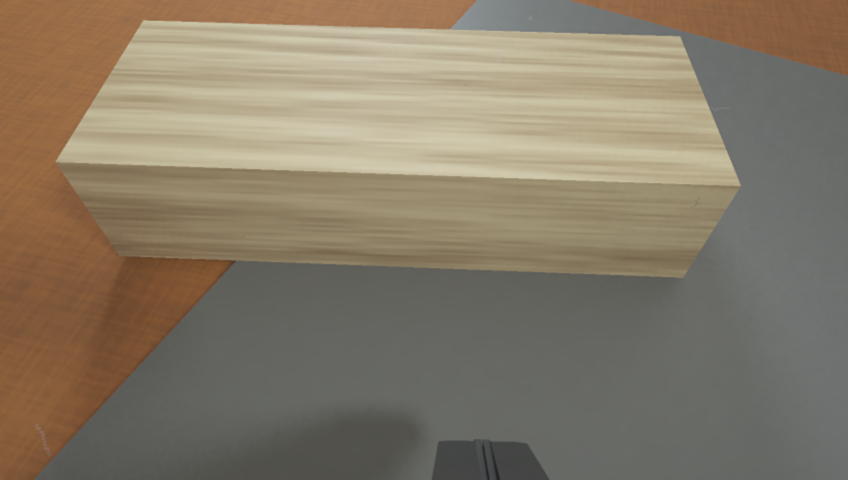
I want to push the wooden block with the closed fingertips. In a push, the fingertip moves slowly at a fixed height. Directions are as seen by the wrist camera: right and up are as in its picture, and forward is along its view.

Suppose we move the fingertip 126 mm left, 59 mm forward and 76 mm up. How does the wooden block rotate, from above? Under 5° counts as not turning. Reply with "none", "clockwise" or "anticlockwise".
clockwise

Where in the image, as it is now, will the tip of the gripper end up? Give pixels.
[3, 98]

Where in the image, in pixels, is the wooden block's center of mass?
[403, 144]
